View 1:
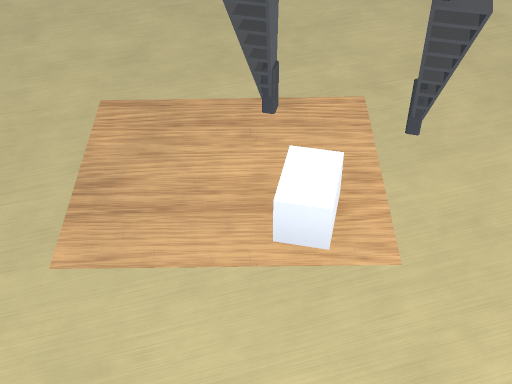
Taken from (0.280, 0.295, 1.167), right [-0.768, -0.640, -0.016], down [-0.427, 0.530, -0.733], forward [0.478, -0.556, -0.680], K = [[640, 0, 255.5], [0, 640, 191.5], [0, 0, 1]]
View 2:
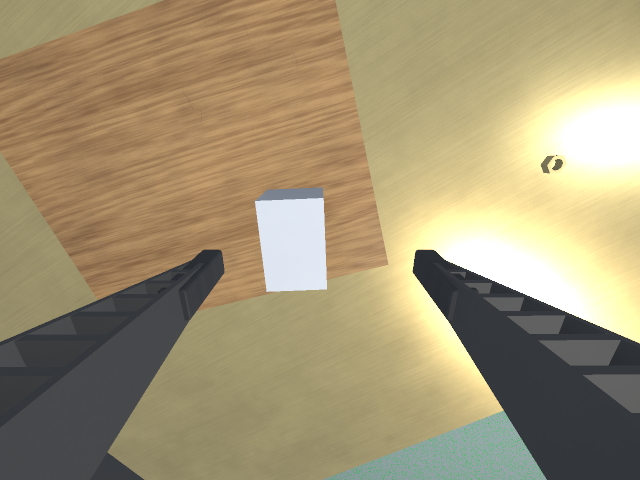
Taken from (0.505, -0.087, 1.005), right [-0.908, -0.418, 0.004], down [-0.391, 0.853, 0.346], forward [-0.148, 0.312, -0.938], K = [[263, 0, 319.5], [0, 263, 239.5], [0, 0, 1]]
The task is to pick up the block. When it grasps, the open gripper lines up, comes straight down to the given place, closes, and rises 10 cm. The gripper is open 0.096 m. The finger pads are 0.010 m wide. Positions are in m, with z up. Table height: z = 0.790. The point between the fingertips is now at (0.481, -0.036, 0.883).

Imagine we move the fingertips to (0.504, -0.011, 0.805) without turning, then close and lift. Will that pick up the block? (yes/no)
yes
